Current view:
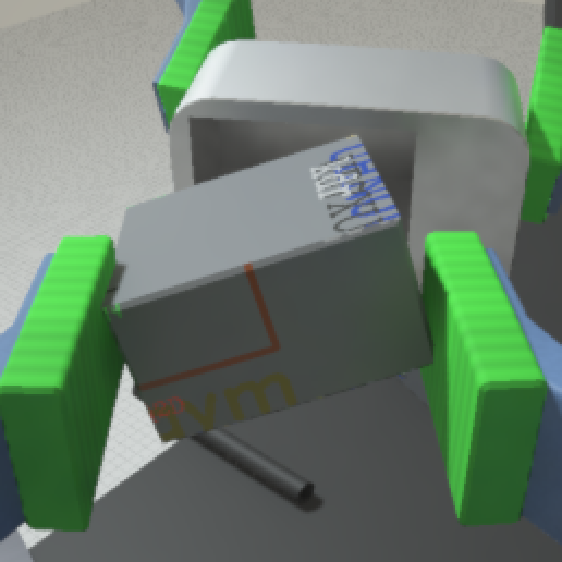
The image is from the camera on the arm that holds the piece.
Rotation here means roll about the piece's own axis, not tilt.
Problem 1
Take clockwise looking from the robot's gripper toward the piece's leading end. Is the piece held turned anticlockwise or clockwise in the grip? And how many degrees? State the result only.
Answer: 17° anticlockwise
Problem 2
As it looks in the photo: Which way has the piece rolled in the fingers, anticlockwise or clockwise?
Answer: Anticlockwise
